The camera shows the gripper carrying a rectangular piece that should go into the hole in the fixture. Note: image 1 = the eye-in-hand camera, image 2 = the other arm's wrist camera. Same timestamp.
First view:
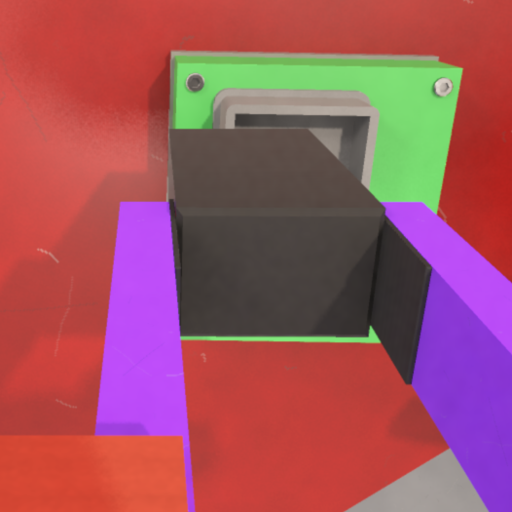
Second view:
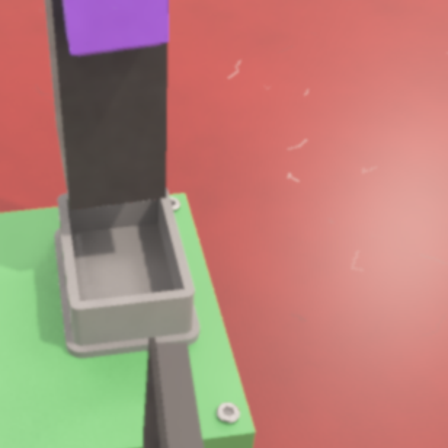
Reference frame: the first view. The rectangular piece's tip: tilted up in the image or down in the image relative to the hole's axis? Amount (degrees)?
Up, 0.5°

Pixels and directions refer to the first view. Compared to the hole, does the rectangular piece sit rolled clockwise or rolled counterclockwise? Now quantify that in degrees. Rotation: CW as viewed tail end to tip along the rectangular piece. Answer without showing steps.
Counterclockwise, 1.0°
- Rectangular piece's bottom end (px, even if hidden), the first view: (235, 174)
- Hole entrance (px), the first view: (298, 161)
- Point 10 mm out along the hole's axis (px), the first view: (305, 170)
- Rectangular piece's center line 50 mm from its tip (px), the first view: (262, 241)
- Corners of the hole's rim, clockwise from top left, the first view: (235, 113), (370, 116), (358, 207), (229, 205)
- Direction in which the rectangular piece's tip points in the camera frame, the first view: [0.01, -0.37, 0.93]
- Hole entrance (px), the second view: (121, 241)
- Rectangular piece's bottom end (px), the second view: (108, 163)
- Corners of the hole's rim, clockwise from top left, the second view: (66, 199), (158, 189), (184, 289), (79, 301)
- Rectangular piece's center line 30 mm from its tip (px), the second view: (104, 75)
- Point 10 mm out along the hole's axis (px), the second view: (121, 215)
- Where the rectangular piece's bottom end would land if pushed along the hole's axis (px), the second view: (109, 193)
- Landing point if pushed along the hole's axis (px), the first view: (230, 163)

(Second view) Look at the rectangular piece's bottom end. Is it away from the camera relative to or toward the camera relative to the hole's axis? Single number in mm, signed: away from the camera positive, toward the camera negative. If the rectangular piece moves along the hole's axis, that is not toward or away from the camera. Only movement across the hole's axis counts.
19.4

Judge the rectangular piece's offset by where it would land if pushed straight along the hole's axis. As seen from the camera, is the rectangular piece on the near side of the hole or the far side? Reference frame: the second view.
far
